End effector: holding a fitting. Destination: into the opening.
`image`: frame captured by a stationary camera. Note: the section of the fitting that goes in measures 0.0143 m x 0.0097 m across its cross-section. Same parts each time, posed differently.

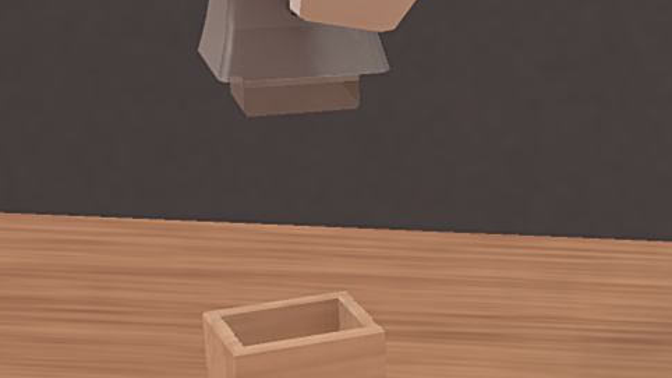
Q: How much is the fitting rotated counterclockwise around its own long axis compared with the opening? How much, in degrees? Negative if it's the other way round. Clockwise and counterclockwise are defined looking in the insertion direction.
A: -6
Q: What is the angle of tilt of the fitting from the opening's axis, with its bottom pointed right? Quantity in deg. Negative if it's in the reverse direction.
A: 0
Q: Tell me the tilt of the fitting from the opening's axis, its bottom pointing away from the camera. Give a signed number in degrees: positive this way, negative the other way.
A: 0
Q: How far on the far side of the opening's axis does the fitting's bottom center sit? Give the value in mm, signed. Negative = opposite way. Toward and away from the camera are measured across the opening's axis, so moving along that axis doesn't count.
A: 1.1
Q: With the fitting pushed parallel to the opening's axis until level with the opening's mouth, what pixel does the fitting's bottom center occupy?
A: (305, 316)

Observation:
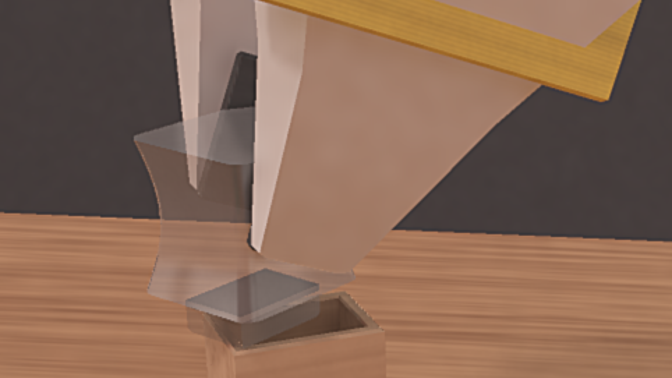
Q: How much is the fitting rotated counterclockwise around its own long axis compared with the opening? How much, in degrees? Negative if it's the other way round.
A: 30
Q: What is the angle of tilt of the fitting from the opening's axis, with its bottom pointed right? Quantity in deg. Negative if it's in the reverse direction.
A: 0
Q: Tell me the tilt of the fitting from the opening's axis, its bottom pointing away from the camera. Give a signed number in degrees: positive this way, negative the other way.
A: 0
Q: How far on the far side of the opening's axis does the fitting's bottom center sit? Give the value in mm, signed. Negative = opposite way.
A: -1.2
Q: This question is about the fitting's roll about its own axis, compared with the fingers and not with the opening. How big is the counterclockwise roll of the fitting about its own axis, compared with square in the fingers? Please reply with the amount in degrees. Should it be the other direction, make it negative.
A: 30
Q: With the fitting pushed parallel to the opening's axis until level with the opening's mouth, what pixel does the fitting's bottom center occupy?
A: (255, 325)

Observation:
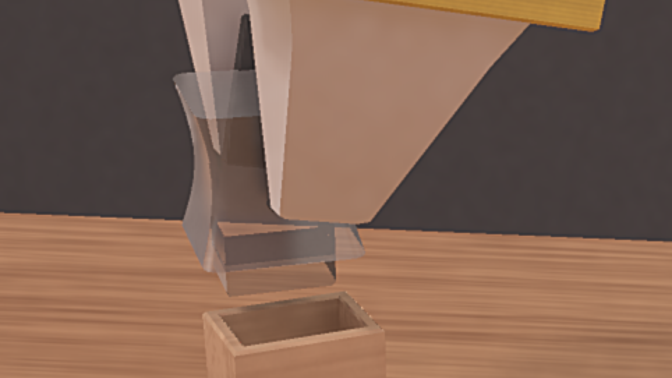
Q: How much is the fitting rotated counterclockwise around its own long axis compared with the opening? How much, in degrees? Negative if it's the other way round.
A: -4
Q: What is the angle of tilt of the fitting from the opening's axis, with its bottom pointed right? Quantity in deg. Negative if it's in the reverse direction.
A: -1
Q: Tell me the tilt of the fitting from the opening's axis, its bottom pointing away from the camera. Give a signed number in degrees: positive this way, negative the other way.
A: 3
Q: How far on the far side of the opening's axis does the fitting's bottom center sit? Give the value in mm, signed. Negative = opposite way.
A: 4.7
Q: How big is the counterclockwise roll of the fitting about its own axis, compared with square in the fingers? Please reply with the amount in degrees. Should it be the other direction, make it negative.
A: -4
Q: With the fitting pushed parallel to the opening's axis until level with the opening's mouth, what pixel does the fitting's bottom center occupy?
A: (275, 307)

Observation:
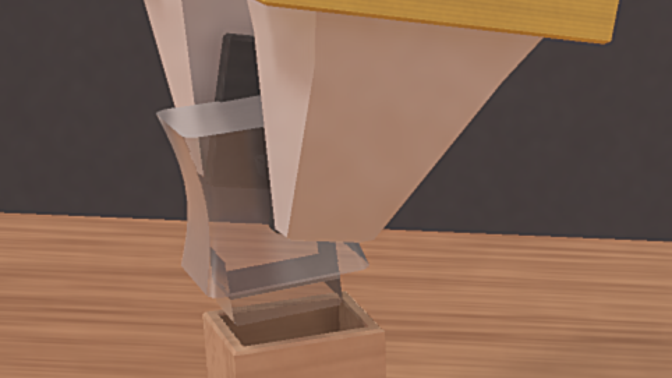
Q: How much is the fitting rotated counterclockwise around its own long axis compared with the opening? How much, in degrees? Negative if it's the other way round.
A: -1
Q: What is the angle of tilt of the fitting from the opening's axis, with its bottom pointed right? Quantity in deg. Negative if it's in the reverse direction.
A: 5
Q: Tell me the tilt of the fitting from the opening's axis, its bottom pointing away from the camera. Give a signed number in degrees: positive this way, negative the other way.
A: -4
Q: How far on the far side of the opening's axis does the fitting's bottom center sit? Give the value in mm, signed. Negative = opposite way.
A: -1.0
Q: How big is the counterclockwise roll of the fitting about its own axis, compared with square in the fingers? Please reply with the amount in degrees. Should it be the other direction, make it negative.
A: -8
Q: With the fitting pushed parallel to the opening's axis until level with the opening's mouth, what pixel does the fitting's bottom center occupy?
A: (281, 323)

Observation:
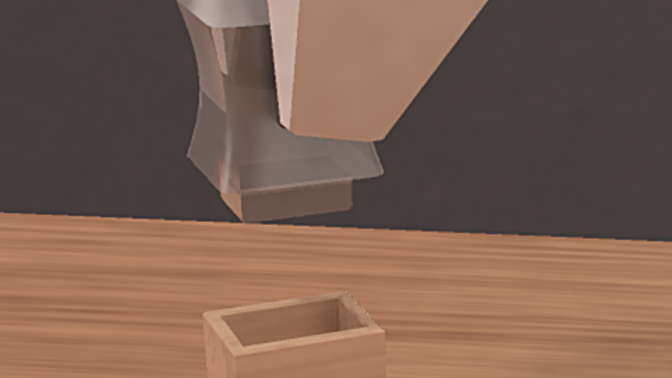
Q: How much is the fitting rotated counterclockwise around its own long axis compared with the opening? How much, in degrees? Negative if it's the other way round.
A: 0
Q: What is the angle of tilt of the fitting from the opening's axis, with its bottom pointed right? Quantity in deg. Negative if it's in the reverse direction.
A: 0
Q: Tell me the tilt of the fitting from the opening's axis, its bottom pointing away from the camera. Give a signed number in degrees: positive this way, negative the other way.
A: 0
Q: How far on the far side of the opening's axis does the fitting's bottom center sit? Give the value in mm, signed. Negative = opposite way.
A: 0.0
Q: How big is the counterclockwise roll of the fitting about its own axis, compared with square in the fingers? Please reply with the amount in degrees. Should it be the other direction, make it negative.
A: 0
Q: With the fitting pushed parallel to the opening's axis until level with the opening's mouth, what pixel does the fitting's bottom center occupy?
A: (292, 320)

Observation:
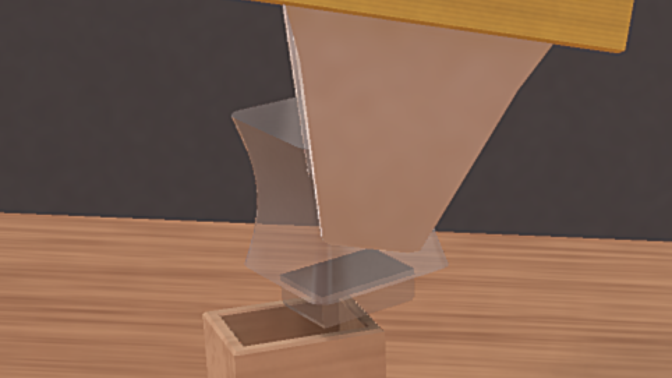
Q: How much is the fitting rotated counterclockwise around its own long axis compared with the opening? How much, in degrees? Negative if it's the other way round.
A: 15
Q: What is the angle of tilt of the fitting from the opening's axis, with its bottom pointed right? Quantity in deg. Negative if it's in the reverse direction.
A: 1
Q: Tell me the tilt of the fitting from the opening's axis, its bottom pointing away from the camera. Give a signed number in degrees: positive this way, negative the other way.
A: 2
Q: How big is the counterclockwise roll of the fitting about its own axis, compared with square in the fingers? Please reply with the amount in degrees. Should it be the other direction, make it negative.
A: 29
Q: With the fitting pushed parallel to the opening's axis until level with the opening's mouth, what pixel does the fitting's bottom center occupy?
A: (349, 319)

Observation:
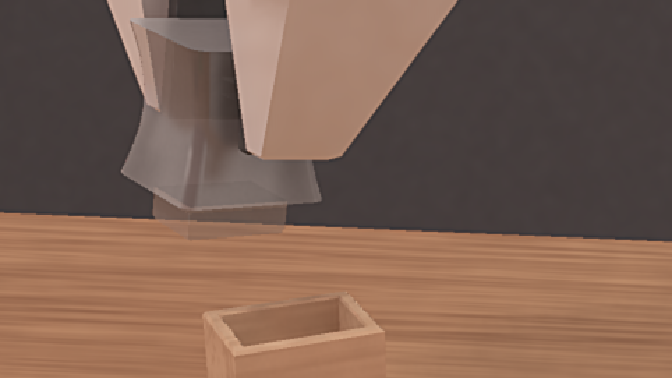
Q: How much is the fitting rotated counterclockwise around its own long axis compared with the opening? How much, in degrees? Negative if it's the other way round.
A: 14
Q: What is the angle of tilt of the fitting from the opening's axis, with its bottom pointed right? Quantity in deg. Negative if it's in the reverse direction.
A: -8
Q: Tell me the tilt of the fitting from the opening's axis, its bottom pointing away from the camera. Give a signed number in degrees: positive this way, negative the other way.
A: -2
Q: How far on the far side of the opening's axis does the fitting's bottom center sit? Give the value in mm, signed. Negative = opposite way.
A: 10.0
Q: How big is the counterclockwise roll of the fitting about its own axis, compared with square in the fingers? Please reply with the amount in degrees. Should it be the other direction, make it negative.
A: 0
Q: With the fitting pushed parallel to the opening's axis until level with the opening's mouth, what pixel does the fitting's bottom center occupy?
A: (223, 296)

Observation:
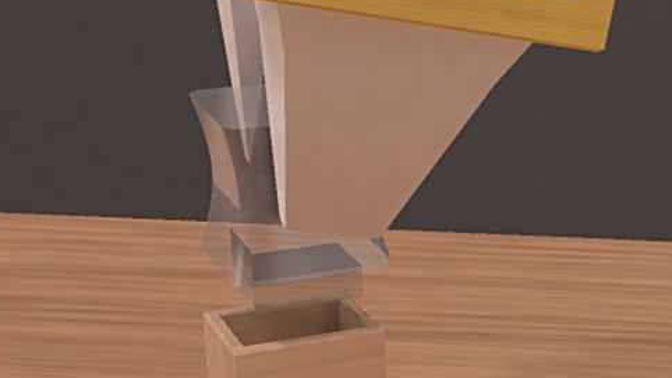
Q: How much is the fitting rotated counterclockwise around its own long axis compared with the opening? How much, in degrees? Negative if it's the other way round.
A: 0
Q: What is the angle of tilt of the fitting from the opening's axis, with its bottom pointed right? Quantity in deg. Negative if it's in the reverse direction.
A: 0
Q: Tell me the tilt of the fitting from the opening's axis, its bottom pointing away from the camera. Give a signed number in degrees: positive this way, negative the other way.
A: 0
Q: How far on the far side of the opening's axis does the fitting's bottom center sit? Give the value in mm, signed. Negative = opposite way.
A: -0.3
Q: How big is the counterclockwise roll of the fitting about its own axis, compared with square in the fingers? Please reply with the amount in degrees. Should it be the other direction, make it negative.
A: 7
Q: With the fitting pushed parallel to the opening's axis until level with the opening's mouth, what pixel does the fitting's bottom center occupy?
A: (299, 320)
